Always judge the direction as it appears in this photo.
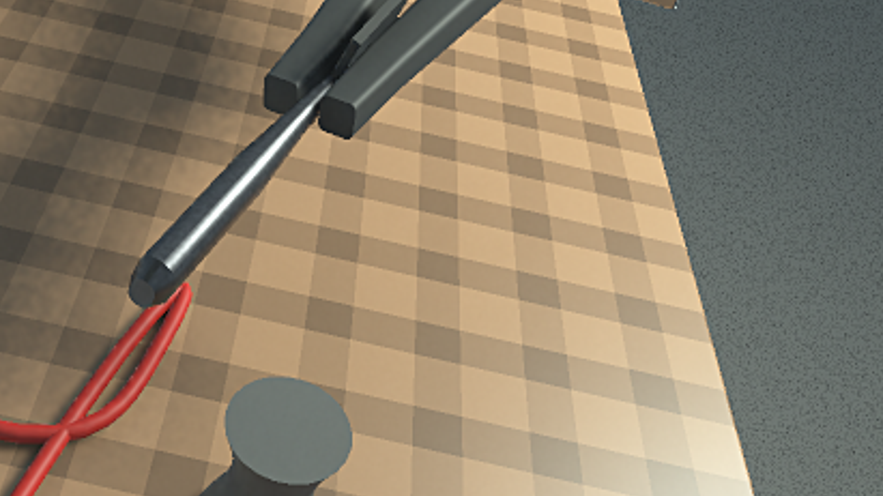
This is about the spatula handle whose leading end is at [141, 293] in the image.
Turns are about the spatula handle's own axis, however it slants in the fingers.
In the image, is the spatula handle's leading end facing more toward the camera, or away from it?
toward

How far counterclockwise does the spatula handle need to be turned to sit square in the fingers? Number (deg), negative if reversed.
20

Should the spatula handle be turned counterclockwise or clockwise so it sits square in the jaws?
counterclockwise
